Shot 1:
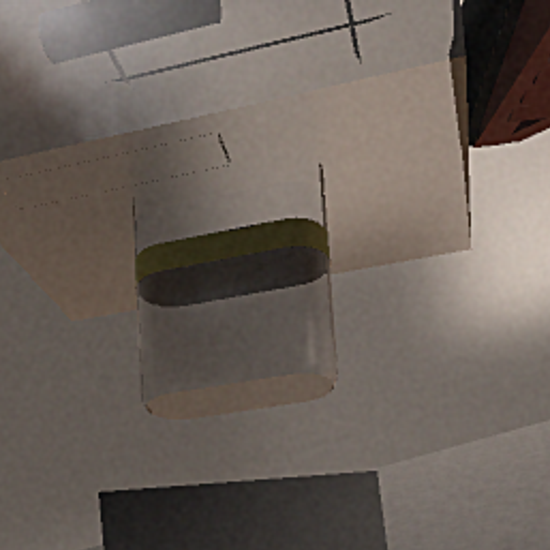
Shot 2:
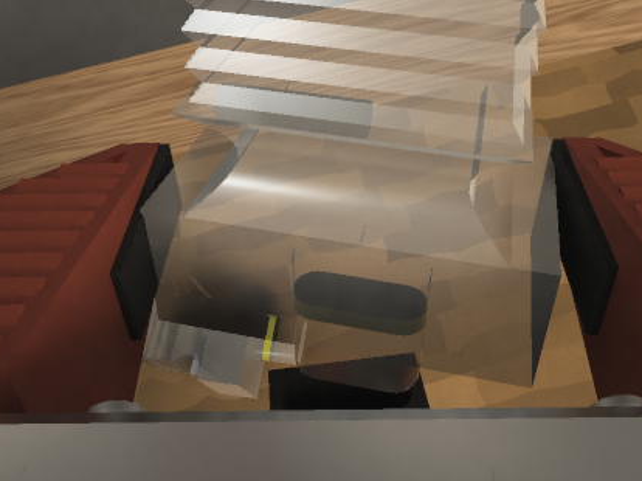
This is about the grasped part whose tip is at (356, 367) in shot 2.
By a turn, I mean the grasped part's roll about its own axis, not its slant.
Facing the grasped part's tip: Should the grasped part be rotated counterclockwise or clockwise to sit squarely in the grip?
Clockwise
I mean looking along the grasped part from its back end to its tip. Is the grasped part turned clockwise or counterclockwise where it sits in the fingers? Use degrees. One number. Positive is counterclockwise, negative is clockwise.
-12.0
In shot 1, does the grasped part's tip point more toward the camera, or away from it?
Toward
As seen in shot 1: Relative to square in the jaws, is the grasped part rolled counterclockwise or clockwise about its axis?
Counterclockwise
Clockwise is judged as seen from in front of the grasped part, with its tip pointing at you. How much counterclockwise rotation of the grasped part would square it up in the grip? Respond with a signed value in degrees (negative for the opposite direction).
-12.0
